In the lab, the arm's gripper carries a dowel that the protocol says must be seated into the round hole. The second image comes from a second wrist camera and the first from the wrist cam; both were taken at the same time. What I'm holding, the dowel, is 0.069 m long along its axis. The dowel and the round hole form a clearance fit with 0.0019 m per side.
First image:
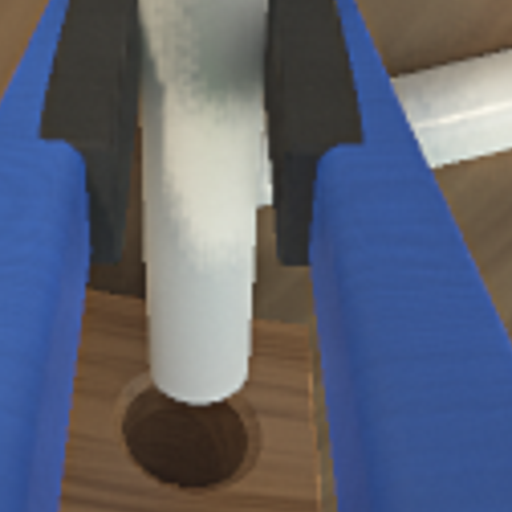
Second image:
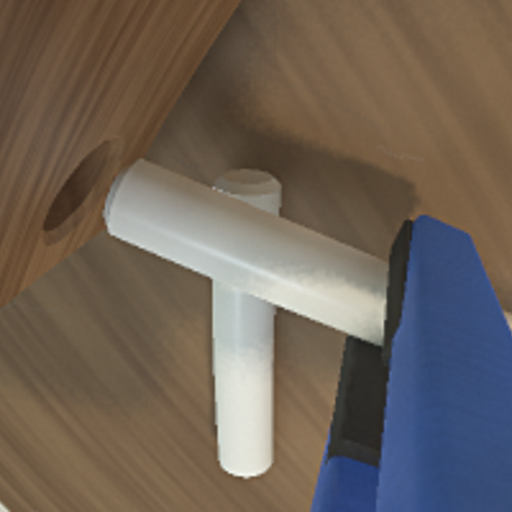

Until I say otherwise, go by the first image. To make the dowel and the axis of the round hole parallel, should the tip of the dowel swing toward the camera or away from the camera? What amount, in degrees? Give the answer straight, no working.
Away, 0.5°
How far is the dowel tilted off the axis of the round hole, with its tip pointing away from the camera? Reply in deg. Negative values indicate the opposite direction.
-0.5
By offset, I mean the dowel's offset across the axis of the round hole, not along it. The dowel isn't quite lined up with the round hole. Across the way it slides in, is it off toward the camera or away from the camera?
away
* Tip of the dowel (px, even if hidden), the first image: (198, 373)
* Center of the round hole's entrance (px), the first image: (188, 427)
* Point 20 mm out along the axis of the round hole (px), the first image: (227, 332)
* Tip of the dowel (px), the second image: (118, 193)
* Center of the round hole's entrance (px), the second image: (83, 191)
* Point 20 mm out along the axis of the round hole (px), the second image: (187, 270)
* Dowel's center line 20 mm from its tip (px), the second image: (232, 241)
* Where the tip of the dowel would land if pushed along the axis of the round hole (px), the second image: (103, 181)
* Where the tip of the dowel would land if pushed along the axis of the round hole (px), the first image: (193, 387)
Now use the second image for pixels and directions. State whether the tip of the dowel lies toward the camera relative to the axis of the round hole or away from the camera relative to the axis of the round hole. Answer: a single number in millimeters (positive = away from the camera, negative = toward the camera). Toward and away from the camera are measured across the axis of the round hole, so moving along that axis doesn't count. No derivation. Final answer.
5.8
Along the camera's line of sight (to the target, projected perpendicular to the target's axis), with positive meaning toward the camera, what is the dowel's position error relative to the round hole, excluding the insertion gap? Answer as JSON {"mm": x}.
{"mm": -5.8}
